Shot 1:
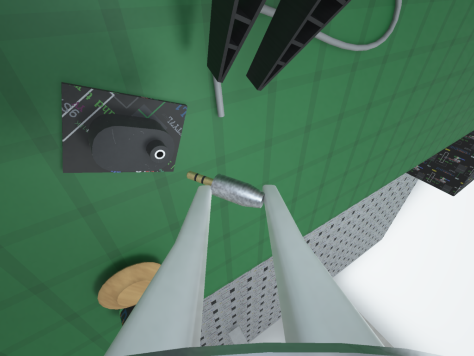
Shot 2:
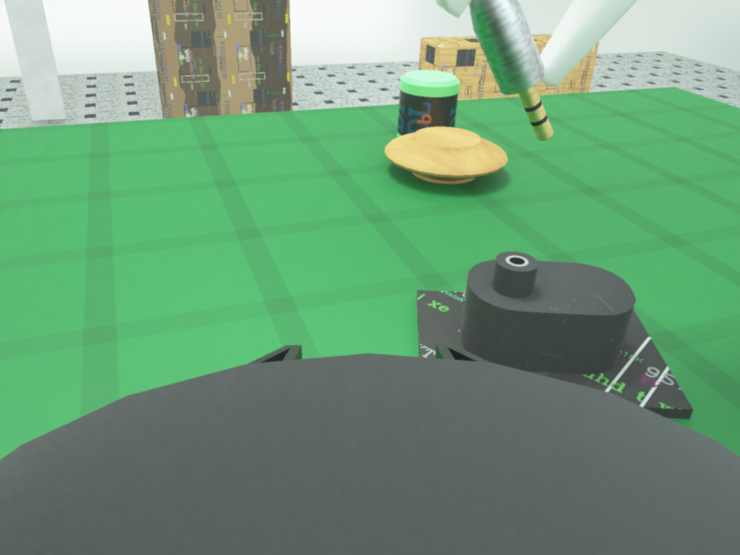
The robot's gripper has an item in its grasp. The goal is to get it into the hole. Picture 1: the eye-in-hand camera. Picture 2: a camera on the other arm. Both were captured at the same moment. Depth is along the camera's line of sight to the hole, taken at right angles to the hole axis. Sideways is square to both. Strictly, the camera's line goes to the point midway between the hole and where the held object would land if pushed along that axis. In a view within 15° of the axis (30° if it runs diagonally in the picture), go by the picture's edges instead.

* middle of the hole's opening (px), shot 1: (159, 154)
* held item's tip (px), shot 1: (188, 174)
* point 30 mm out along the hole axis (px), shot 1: (180, 184)
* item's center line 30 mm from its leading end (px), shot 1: (251, 196)
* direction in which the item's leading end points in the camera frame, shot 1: [-0.90, -0.30, 0.31]
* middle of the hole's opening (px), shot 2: (517, 261)
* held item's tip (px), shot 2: (546, 137)
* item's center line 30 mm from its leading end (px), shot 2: (491, 5)
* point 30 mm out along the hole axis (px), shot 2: (537, 143)
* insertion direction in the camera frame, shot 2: [-0.04, 0.86, 0.50]
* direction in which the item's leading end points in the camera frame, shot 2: [0.48, 0.68, 0.55]
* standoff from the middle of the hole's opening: 34 mm
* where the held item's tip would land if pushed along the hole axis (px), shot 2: (520, 276)
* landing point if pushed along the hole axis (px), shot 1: (163, 141)
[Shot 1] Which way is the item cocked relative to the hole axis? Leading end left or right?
left
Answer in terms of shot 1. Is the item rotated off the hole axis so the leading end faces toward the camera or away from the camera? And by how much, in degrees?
toward, 15°
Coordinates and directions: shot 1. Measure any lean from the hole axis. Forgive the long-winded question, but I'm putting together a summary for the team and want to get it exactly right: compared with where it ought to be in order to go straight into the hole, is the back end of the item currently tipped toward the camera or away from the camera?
Away
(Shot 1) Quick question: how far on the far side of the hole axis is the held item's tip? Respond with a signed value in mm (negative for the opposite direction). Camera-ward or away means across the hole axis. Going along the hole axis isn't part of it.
-5
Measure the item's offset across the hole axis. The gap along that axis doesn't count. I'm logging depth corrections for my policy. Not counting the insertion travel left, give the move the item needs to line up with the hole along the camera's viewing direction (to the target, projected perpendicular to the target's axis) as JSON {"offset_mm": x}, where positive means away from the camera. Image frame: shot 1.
{"offset_mm": 5}
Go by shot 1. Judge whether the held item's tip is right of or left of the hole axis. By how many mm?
right, 5 mm
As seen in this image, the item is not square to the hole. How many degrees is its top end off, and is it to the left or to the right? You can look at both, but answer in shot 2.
27 degrees, to the left
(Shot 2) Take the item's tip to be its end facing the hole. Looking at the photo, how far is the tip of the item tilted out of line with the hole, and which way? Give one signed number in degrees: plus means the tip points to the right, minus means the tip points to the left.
27°
